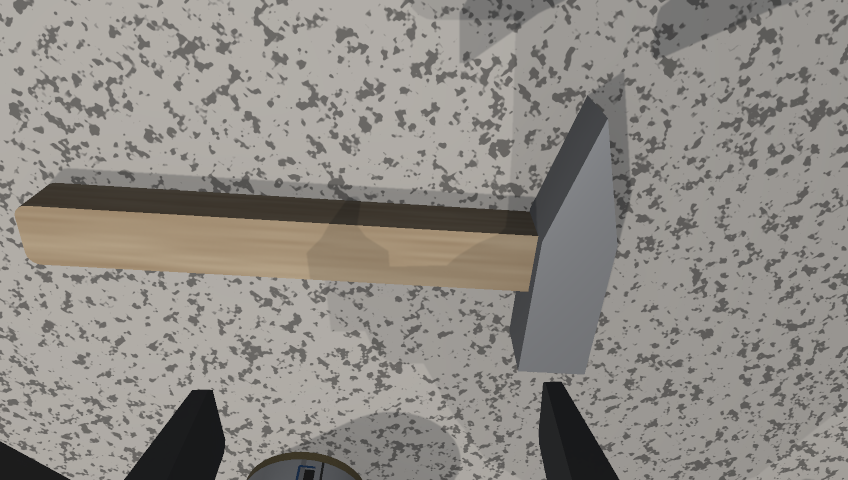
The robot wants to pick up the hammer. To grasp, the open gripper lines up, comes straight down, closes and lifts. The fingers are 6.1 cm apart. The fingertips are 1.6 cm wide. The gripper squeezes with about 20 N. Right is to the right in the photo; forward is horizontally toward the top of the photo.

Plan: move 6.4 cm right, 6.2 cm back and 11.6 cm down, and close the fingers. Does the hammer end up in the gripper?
Yes

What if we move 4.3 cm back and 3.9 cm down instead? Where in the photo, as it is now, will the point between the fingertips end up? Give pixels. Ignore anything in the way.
(393, 424)

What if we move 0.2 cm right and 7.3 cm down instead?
(402, 230)

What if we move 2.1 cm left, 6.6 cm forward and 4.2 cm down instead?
(274, 11)

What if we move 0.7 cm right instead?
(419, 411)

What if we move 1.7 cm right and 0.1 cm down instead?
(469, 407)

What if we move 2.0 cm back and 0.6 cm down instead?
(384, 460)

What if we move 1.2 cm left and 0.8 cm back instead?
(320, 442)

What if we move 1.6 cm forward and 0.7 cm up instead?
(373, 371)
